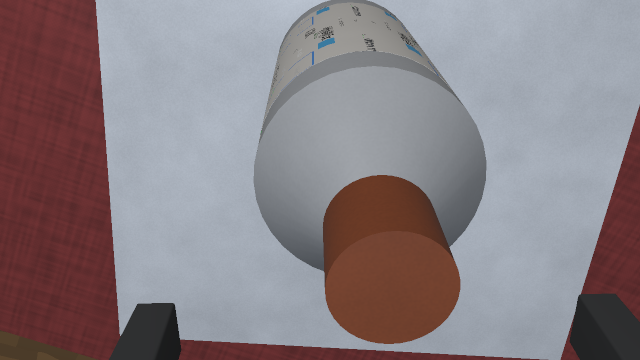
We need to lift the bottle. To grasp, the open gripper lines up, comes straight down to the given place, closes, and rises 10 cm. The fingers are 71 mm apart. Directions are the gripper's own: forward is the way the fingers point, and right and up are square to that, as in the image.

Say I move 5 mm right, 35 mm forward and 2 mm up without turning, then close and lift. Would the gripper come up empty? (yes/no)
no

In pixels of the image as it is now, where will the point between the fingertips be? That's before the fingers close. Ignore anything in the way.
(382, 219)

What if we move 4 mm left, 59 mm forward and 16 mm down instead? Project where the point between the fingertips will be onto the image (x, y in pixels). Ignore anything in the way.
(339, 237)

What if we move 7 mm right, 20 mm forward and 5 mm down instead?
(401, 282)

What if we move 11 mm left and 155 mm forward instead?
(314, 86)
